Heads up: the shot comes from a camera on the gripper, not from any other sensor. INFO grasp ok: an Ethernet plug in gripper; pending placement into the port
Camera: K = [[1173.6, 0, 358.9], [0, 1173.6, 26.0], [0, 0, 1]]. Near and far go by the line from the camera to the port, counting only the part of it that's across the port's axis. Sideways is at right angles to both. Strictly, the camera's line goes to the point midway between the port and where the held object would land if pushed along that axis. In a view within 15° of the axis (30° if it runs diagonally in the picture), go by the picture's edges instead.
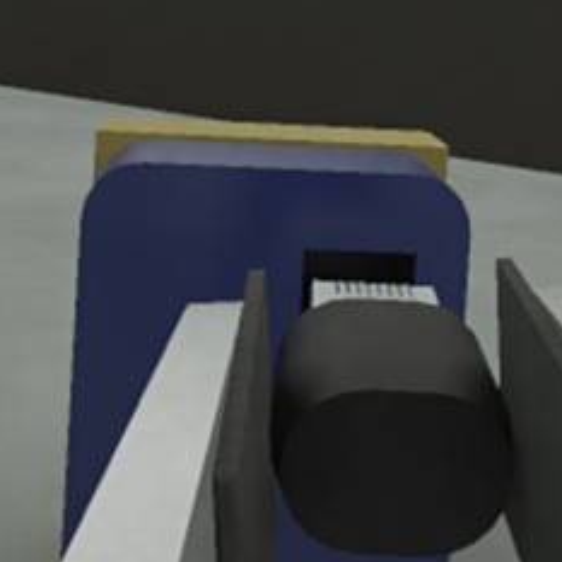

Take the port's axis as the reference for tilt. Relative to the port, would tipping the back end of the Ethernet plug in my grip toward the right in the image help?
Yes
